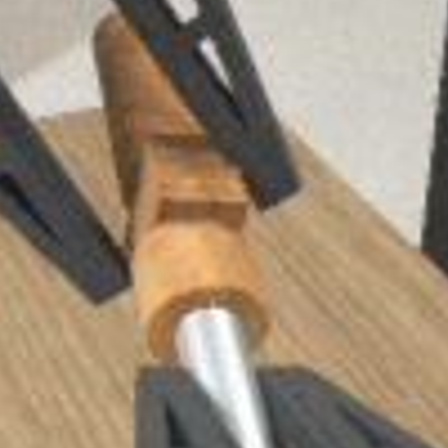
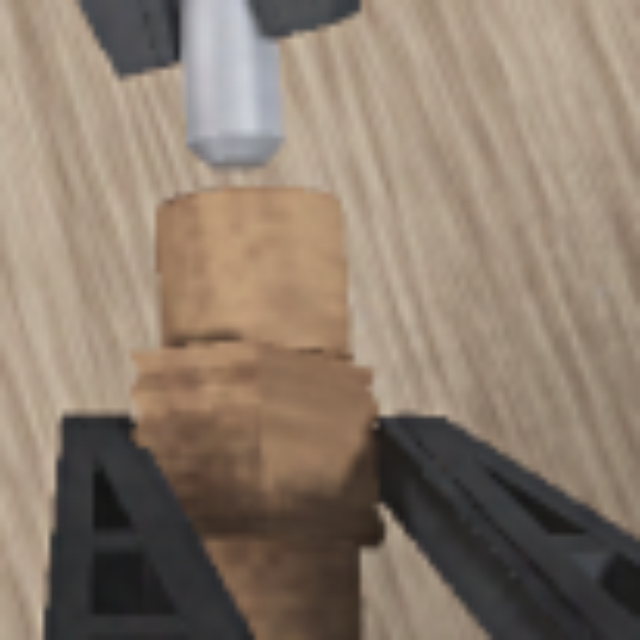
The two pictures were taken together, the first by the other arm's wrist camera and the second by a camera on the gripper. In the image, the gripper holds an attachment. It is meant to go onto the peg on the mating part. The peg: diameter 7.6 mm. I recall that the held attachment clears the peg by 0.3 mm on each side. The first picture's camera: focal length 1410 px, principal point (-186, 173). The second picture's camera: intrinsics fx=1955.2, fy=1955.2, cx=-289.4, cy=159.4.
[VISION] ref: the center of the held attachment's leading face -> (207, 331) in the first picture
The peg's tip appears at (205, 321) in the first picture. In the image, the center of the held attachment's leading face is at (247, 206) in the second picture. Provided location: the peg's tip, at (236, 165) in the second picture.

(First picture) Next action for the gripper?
Shift the attachment 4 mm towards the camera. Then push it straight on.
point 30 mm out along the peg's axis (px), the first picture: (164, 163)
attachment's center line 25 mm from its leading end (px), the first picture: (175, 198)
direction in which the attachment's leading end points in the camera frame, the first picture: [-0.04, 0.63, -0.78]
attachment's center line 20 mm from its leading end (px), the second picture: (260, 452)
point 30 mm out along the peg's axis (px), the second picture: (261, 545)
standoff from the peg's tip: 2 mm
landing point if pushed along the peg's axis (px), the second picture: (245, 177)
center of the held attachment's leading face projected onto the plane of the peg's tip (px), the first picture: (211, 346)

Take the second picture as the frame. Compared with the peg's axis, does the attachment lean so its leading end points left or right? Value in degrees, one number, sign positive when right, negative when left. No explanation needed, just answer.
+1
